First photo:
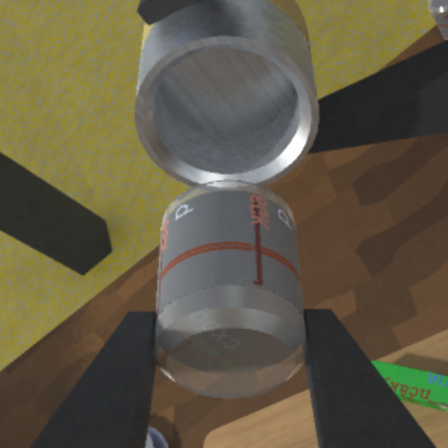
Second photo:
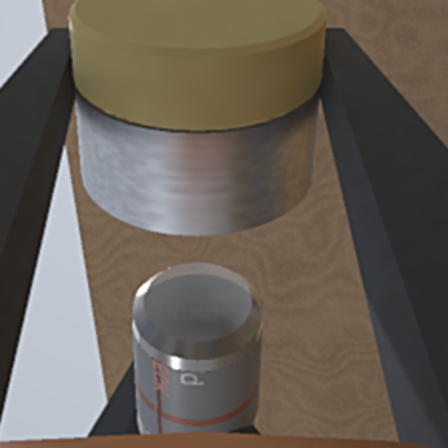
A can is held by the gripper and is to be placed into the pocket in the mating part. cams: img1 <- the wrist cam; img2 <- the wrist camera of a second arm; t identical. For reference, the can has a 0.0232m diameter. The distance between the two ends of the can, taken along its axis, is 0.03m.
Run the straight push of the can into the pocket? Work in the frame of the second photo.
Yes. It's lined up and straight, so slide it straight in.
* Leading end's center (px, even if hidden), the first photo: (228, 223)
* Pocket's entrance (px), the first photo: (227, 123)
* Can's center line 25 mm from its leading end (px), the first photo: (230, 339)
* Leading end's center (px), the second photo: (197, 299)
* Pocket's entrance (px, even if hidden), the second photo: (197, 162)
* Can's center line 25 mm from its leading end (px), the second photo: (197, 400)
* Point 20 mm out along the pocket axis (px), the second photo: (197, 262)
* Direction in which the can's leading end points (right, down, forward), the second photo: [0.00, -0.92, -0.40]
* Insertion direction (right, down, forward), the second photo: [0.00, -0.92, -0.40]
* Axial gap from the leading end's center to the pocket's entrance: 0.0281 m
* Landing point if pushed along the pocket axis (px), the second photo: (197, 162)
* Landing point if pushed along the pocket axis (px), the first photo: (227, 123)
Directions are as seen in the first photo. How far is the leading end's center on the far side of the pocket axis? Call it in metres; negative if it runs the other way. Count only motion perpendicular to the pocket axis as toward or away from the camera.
0.0000
